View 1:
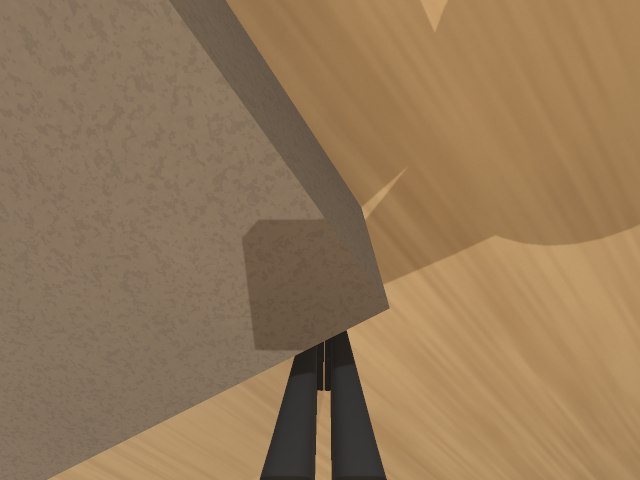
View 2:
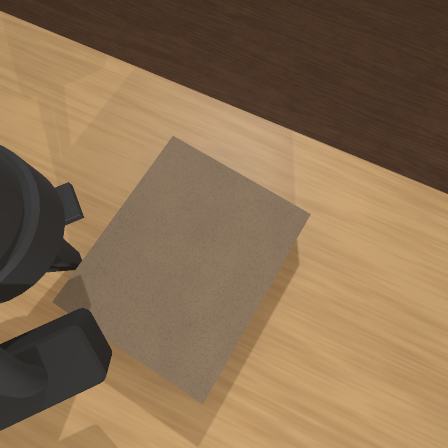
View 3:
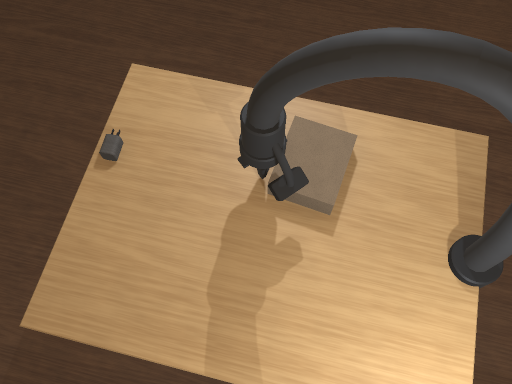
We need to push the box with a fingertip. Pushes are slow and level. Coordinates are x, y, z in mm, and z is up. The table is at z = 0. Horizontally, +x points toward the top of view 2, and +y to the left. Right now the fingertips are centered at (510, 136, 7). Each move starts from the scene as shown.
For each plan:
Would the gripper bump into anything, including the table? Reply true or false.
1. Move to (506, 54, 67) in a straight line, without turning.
true
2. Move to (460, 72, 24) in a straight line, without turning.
true
